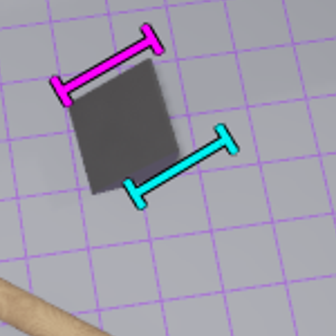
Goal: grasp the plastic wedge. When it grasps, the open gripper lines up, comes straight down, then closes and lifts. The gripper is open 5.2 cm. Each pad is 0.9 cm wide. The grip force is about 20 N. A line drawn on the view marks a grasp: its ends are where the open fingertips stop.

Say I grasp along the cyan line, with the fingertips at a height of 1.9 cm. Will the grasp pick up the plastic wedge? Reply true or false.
false
